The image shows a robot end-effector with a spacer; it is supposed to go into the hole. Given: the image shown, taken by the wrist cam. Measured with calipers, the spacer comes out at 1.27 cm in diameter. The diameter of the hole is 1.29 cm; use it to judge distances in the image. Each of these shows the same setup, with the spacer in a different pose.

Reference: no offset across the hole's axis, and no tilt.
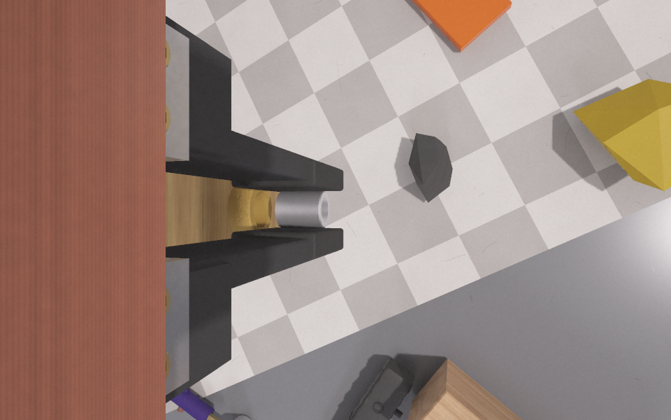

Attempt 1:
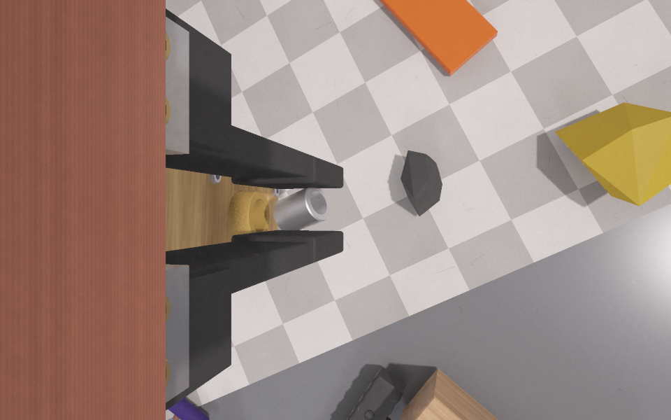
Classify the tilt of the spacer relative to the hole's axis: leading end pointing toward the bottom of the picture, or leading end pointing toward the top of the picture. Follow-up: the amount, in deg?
17° down
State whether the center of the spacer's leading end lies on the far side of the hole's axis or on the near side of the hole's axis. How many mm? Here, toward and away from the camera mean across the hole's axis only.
6.2 mm to the near side
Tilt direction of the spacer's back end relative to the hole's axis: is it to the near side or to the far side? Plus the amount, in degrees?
23° to the near side
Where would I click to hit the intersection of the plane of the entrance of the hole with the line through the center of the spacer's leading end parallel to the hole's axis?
(252, 216)
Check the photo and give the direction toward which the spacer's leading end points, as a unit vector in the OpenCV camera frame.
[-0.75, 0.30, 0.59]
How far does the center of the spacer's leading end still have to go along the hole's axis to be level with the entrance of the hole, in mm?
13.3 mm

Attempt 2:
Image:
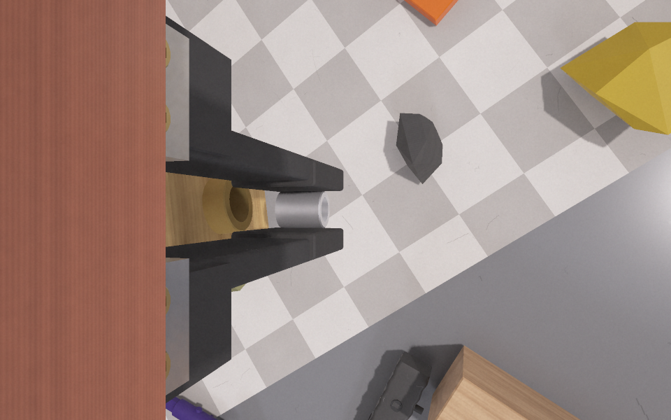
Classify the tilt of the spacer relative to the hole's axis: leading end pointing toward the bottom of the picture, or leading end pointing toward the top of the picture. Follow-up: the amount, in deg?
7° up
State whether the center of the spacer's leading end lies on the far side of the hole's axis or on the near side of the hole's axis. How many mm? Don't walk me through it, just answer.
9.2 mm to the far side
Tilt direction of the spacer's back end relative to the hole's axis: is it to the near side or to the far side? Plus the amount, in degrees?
1° to the far side
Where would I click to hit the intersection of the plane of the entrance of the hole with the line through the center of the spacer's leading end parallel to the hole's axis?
(253, 213)
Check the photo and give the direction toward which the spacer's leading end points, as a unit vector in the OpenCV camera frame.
[-0.96, 0.00, 0.27]
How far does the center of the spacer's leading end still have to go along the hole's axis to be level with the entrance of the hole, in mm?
11.1 mm

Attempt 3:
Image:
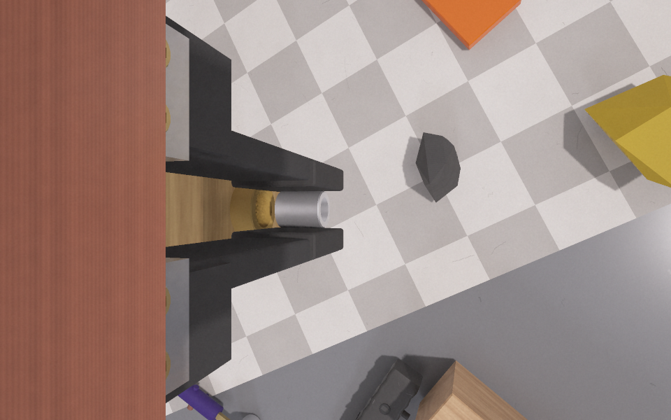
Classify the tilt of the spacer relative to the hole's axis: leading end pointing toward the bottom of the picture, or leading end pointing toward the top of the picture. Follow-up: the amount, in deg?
0°
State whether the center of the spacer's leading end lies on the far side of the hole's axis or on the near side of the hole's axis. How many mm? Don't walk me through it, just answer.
0.0 mm
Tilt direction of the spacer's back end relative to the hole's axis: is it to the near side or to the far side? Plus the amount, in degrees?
0°
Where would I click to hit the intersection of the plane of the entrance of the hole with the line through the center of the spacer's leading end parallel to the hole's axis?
(264, 209)
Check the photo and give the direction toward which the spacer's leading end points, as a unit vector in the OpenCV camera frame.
[-0.95, 0.00, 0.31]
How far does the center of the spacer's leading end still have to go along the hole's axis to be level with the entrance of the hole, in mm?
7.1 mm

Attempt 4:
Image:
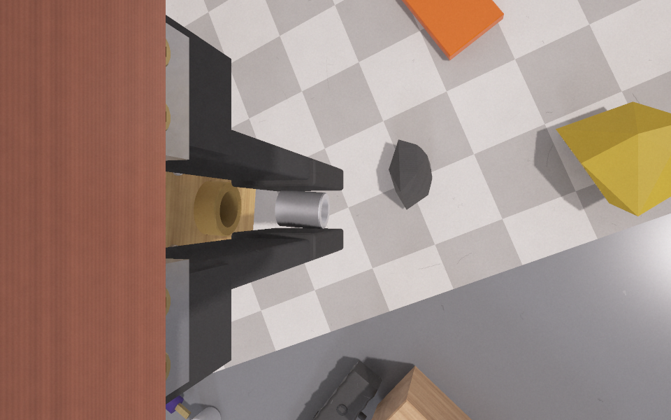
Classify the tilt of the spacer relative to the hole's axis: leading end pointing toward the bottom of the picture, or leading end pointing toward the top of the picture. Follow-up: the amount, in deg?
0°
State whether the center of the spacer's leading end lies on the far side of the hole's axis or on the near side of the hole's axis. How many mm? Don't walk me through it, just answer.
3.4 mm to the far side
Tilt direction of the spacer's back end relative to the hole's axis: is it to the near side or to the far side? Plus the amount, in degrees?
0°
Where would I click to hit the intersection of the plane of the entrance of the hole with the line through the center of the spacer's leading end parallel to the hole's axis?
(234, 204)
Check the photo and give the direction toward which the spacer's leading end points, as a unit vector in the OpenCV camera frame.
[-0.96, -0.07, 0.27]
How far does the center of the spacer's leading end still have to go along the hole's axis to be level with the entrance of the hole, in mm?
18.6 mm

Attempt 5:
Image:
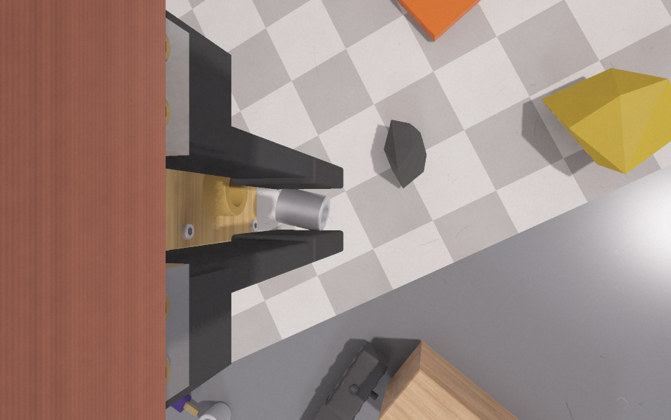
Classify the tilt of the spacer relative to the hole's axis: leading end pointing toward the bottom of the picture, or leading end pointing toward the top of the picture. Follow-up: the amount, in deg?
12° up
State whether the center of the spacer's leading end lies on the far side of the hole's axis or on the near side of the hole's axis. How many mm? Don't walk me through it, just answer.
0.2 mm to the near side
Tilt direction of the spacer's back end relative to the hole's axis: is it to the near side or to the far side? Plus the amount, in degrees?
1° to the near side
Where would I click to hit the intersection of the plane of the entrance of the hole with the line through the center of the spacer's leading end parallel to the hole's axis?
(237, 204)
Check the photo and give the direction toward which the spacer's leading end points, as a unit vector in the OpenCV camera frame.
[-0.95, -0.21, 0.24]
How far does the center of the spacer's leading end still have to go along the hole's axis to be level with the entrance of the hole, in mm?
17.1 mm

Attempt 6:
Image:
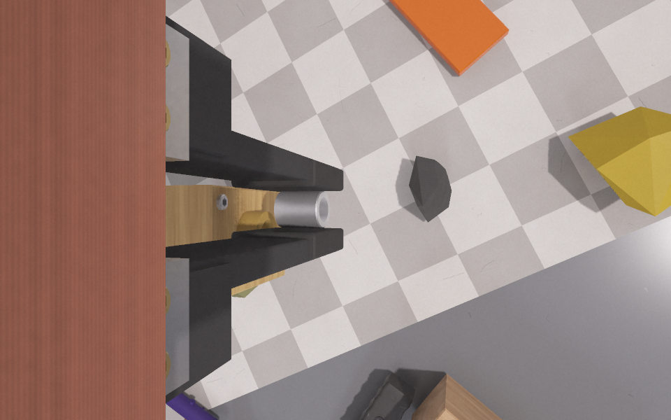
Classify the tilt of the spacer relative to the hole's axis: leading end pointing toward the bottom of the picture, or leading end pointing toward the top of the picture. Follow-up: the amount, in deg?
0°
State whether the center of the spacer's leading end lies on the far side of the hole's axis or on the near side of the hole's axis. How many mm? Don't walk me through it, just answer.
6.3 mm to the near side
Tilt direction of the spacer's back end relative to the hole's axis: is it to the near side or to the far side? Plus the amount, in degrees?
6° to the near side
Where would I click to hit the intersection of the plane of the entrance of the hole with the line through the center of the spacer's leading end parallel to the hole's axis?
(261, 209)
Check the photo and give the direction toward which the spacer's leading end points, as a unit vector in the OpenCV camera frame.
[-0.93, 0.00, 0.36]
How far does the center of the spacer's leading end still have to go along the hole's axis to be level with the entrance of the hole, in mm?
8.2 mm

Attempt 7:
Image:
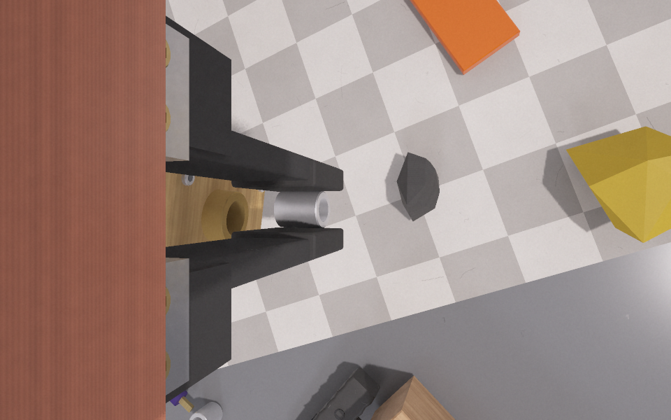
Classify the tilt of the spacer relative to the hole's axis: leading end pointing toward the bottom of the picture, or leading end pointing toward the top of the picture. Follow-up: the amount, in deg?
6° down
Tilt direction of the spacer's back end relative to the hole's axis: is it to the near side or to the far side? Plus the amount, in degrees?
5° to the near side
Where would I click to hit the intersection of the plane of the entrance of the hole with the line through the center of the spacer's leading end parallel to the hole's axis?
(237, 203)
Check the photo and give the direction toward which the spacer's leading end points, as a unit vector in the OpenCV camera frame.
[-0.93, -0.01, 0.38]
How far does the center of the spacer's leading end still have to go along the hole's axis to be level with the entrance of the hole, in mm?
18.0 mm
